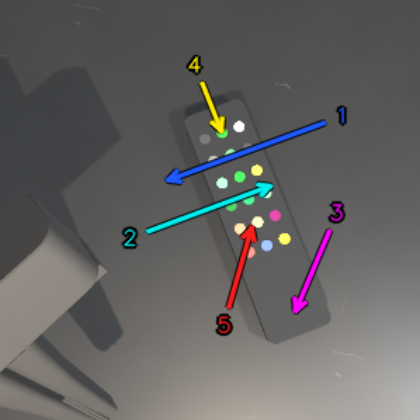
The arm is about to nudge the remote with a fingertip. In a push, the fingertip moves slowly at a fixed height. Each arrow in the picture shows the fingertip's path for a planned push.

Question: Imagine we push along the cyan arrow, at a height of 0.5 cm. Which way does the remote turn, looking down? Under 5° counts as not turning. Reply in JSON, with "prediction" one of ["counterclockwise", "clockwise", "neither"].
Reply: {"prediction": "clockwise"}
